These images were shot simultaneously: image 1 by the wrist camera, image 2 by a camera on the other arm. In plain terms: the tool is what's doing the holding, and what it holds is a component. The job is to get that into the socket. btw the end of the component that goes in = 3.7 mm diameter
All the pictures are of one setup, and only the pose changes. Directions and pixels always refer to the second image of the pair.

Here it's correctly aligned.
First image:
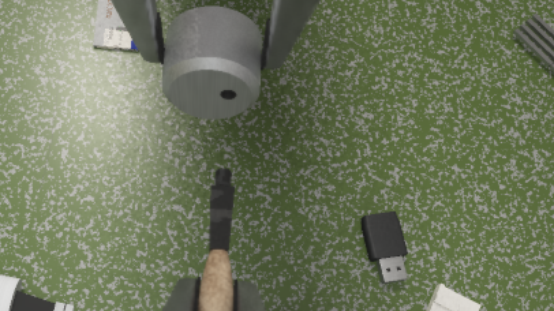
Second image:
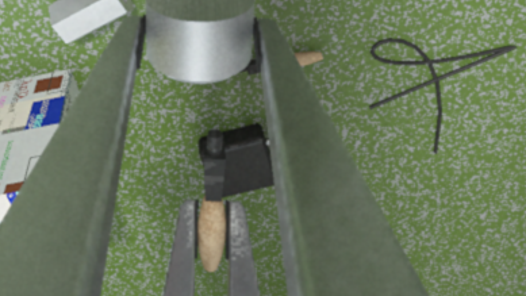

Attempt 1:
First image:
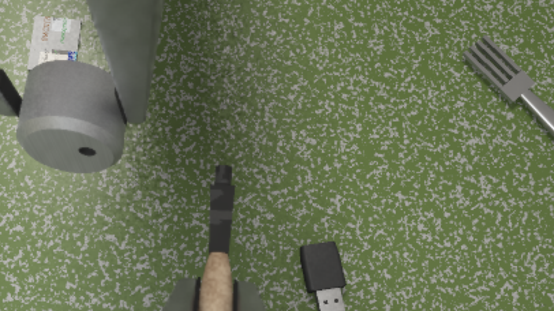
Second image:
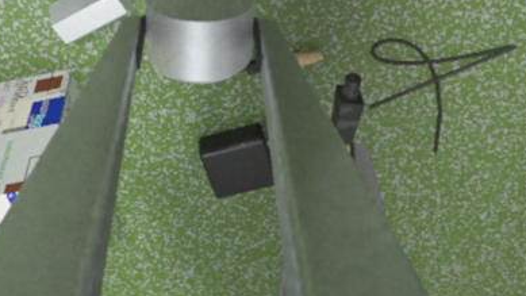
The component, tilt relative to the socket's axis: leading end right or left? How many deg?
1° right

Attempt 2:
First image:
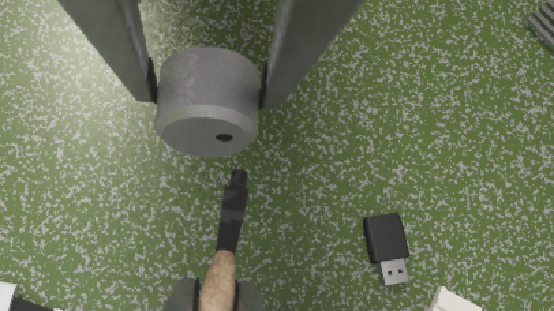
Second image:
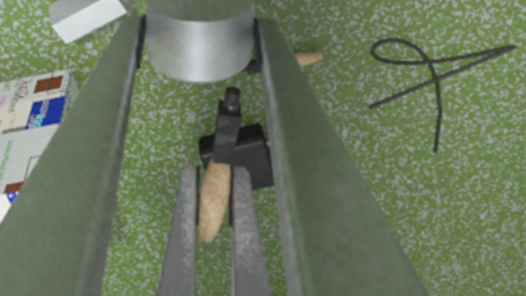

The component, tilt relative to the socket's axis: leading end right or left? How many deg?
7° right

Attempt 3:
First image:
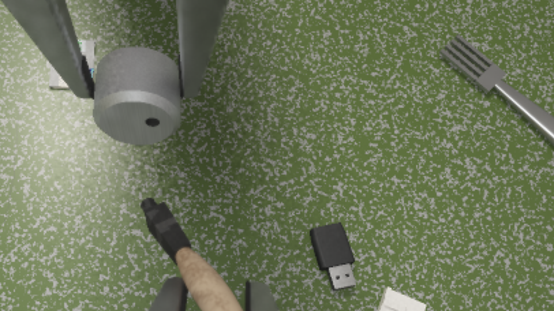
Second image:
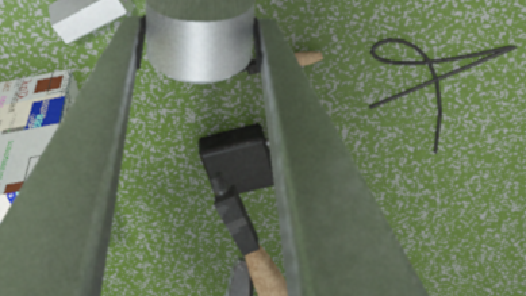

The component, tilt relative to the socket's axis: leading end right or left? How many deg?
29° left

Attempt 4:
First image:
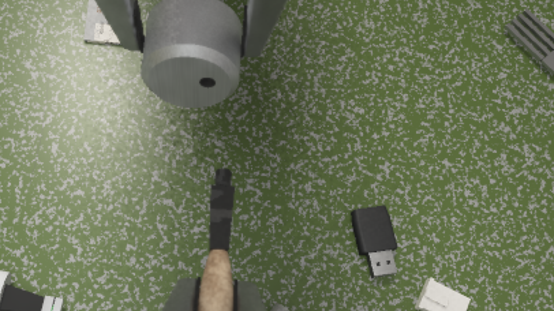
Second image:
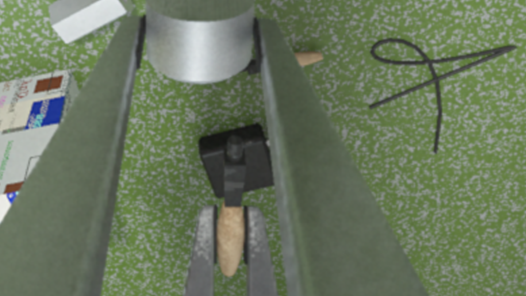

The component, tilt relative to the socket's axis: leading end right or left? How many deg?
0°
